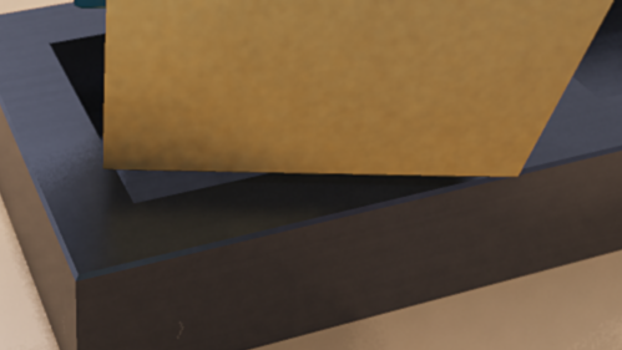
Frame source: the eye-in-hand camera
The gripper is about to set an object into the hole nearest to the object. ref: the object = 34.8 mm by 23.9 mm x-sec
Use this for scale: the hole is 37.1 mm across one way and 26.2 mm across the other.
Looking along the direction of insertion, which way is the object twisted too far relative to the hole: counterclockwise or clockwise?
clockwise
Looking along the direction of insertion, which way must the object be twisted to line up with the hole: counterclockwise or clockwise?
counterclockwise
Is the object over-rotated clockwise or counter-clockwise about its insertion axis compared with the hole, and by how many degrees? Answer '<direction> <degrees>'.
clockwise 20
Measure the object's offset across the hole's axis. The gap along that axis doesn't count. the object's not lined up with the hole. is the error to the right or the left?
to the right
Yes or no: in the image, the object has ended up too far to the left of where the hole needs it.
No
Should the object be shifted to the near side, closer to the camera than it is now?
No
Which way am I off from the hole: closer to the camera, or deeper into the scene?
Closer to the camera.
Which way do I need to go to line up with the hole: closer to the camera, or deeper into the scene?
Deeper into the scene.
